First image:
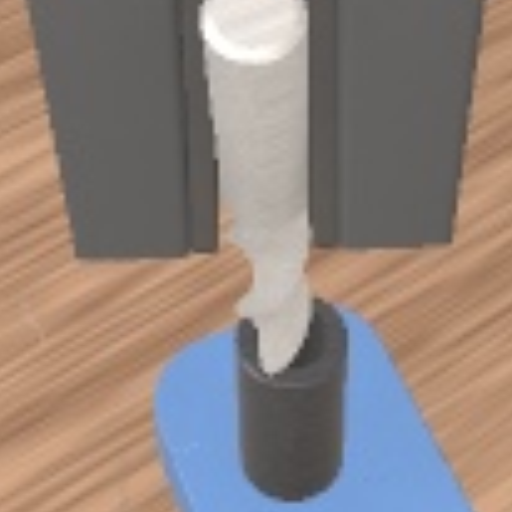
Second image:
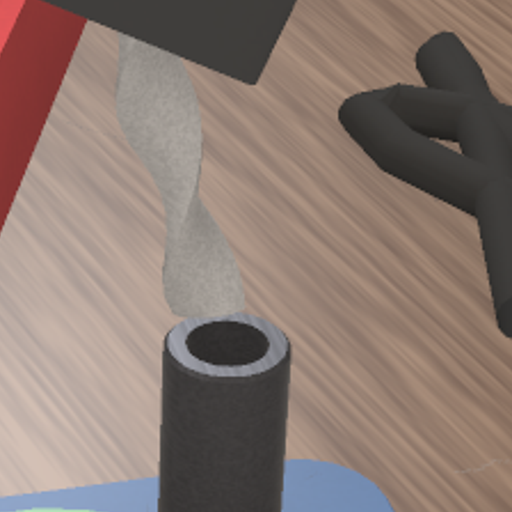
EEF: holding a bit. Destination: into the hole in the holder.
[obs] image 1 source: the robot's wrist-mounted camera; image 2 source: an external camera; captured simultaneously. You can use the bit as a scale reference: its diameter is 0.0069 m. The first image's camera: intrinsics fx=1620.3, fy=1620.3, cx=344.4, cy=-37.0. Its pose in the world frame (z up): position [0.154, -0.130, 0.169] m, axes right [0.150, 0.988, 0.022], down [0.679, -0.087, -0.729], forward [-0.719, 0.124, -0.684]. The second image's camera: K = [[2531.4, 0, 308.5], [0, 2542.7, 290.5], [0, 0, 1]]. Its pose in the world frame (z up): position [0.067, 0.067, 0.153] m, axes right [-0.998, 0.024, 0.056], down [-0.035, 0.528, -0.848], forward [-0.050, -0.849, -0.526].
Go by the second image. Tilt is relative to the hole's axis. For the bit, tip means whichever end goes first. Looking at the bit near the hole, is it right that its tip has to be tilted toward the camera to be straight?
No

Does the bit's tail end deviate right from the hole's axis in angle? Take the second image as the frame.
no

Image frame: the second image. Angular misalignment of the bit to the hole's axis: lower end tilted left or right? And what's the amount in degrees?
right, 15°

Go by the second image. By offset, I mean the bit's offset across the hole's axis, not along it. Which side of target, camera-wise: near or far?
Far.
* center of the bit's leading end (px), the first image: (275, 340)
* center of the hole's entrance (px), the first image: (291, 336)
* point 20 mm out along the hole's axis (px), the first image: (291, 210)
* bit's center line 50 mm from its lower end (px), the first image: (260, 106)
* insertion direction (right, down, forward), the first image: [-0.02, 0.73, 0.68]
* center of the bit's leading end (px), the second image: (208, 308)
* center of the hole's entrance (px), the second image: (227, 343)
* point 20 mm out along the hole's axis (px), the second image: (237, 141)
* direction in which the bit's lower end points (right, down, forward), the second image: [0.20, 0.85, 0.48]
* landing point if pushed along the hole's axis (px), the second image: (207, 331)
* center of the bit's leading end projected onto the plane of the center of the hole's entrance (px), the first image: (275, 354)

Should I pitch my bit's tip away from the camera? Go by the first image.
No.
